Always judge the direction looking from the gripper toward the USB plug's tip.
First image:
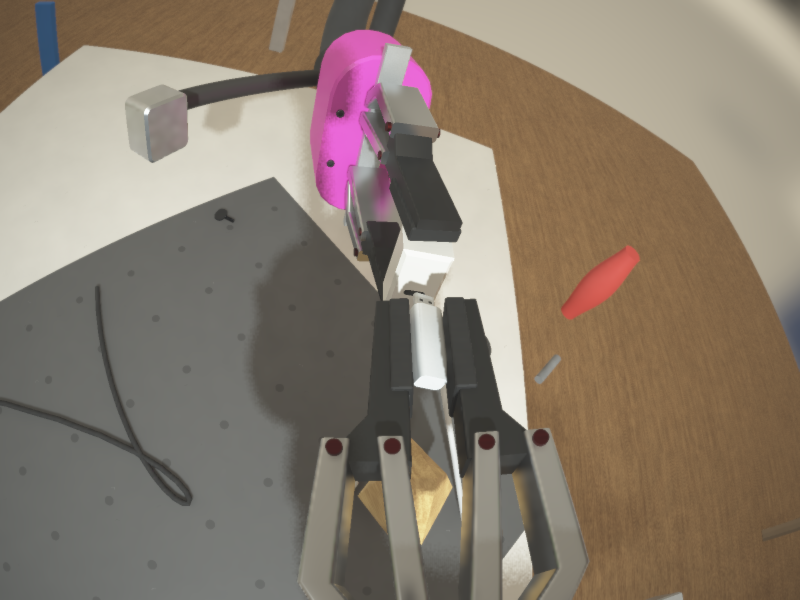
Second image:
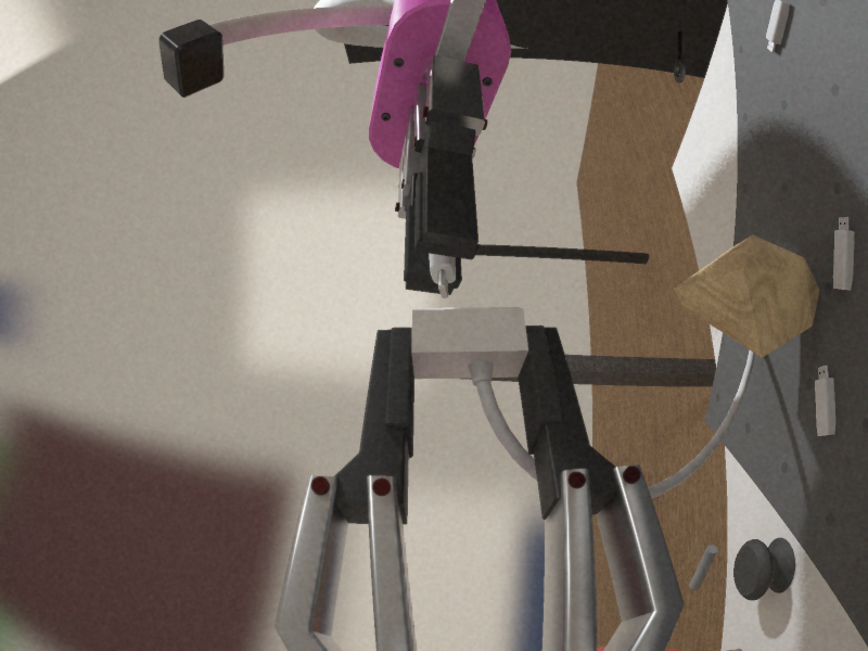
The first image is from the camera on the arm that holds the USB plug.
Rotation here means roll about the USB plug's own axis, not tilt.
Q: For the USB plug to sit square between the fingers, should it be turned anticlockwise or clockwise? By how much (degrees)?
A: 25 degrees anticlockwise

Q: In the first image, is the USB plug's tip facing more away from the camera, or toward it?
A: Away

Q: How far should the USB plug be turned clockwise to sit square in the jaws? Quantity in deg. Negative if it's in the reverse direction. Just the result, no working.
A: -25
